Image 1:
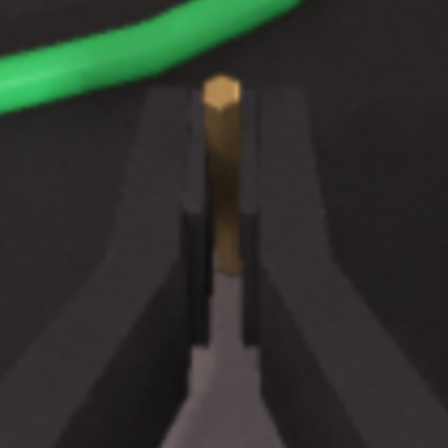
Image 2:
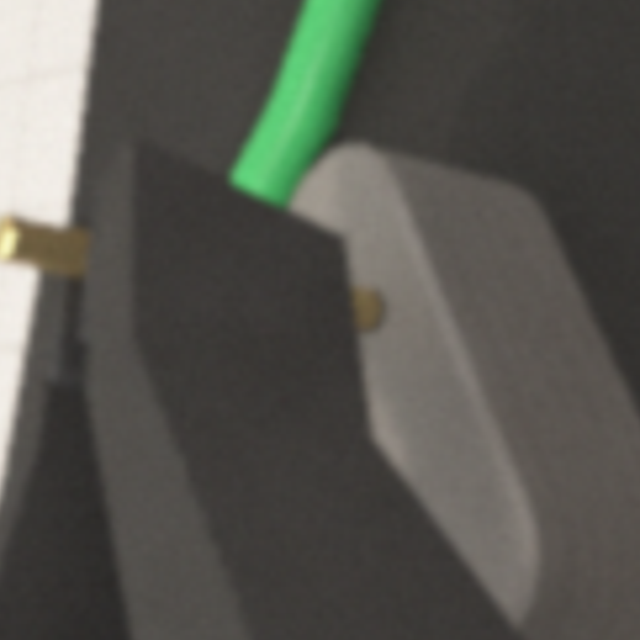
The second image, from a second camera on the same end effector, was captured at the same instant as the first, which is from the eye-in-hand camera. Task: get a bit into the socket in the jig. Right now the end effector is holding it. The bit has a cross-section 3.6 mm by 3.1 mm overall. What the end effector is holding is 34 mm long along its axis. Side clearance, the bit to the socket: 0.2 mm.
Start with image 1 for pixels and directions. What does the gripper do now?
It's lined up and straight, so push it straight in.
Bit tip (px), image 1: (232, 261)
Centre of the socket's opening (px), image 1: (232, 262)
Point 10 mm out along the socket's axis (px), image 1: (229, 219)
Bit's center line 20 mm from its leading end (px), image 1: (226, 170)
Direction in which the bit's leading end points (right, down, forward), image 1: [0.00, 0.47, 0.88]
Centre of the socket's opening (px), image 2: (371, 311)
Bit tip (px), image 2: (369, 310)
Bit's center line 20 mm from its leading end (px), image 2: (164, 270)
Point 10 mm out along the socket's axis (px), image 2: (273, 292)
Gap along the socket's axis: 0 mm
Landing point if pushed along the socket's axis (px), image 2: (371, 311)
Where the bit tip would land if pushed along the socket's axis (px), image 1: (232, 261)
